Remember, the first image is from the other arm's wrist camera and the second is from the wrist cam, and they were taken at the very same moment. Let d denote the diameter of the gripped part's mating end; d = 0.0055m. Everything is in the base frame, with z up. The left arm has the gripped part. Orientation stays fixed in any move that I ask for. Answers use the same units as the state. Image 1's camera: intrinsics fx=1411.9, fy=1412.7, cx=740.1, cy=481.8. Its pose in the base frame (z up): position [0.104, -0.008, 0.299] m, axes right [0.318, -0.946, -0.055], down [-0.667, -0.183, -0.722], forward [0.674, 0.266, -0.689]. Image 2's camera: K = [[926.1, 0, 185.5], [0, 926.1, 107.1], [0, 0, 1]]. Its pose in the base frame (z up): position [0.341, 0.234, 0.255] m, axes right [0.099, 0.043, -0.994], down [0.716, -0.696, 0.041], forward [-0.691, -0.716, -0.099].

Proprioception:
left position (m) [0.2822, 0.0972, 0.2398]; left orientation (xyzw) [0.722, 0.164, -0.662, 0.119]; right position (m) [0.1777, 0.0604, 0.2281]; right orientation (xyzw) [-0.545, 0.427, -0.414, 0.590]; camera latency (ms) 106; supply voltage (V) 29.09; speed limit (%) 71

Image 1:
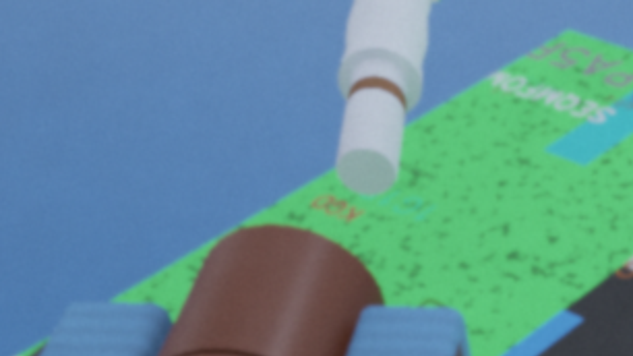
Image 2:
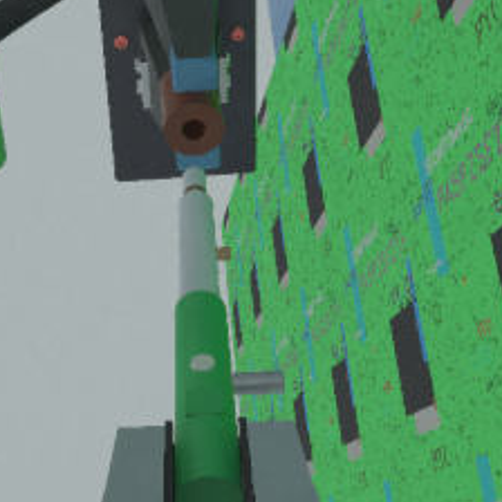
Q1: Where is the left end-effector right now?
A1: [0.2822, 0.0972, 0.2398]
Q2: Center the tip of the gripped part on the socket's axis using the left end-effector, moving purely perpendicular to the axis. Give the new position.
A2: [0.2814, 0.1000, 0.2386]
